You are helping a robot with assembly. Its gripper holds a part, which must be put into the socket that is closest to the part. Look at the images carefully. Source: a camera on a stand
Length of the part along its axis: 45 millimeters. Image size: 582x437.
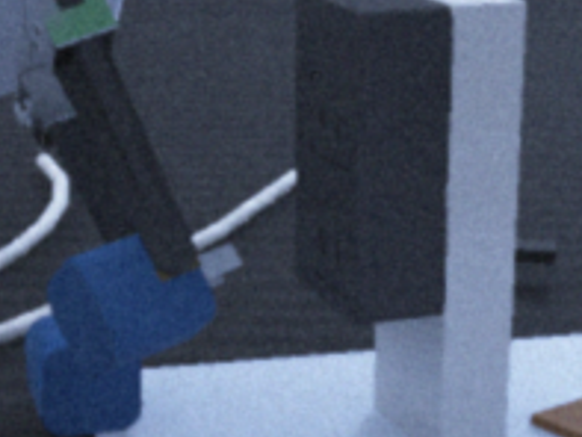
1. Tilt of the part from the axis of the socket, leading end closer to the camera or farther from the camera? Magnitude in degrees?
farther, 13°

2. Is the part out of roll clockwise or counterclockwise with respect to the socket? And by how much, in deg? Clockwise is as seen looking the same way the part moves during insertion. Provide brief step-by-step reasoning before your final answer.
Across its leading end, its midline runs from (221, 252) to (232, 273)
Matched to the socket, that would run from (225, 252) to (228, 274)
So it's rolled about 35° counterclockwise
=> counterclockwise, 35°

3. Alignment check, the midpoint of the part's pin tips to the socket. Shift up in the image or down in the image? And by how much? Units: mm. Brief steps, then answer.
Leading end at (227, 263), socket at (329, 246)
Gap along the axis ≈ 29.2 mm
Pushed straight in, it lands at (329, 252)
Its miss has a component of 5.6 px down in the image
Scale that way ≈ 3.71 px/mm
Offset = 5.6 / 3.71 = 1.5 mm
=> up, 1.5 mm

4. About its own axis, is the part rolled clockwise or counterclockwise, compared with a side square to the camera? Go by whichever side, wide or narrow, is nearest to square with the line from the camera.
counterclockwise

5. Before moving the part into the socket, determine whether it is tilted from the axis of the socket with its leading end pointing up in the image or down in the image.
up

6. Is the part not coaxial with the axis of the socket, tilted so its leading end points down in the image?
no
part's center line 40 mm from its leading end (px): (98, 313)
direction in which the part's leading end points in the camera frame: [0.78, -0.35, 0.51]
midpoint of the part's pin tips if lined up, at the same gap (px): (227, 257)
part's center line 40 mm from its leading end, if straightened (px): (79, 279)
